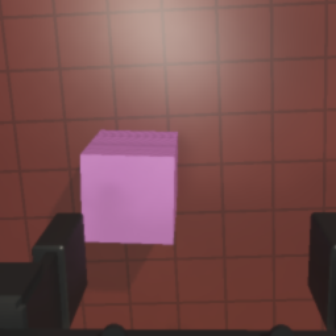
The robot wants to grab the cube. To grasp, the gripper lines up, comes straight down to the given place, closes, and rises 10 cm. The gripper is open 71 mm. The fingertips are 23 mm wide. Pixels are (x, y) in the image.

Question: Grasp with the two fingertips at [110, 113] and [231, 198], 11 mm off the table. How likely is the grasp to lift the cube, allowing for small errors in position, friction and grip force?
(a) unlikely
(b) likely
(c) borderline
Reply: a
